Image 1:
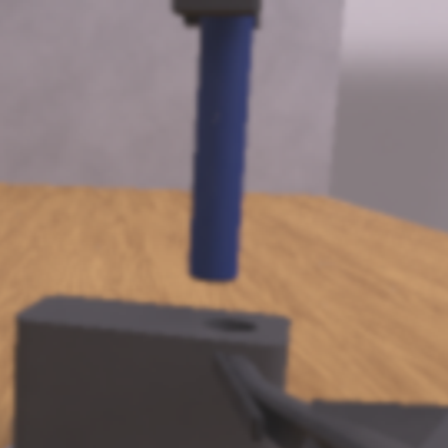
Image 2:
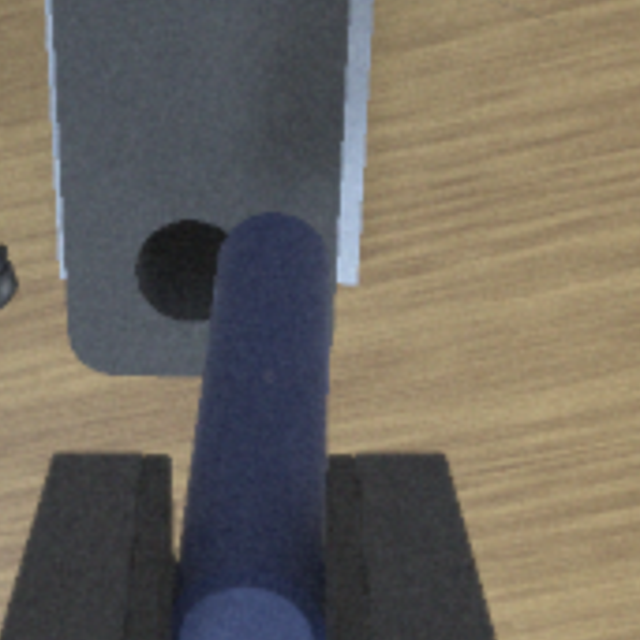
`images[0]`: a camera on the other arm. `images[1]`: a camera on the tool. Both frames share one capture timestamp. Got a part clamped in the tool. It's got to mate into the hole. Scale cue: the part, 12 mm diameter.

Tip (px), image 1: (212, 278)
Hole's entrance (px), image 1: (229, 325)
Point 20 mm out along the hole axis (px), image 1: (235, 237)
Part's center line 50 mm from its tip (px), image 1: (224, 61)
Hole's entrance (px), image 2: (191, 272)
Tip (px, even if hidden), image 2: (274, 261)
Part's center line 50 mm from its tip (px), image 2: (255, 507)
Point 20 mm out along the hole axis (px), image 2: (184, 353)
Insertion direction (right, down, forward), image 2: [0.00, -0.59, 0.81]
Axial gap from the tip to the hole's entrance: 8.6 mm
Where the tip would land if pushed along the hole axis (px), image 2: (273, 229)
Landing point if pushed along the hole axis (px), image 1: (210, 314)

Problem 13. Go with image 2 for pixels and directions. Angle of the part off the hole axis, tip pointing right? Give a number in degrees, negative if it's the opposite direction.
2

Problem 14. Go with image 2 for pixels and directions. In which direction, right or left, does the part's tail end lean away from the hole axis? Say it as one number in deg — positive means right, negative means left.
-2

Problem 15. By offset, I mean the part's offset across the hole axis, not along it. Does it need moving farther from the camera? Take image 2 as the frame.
Yes.

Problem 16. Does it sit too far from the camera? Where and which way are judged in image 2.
No.
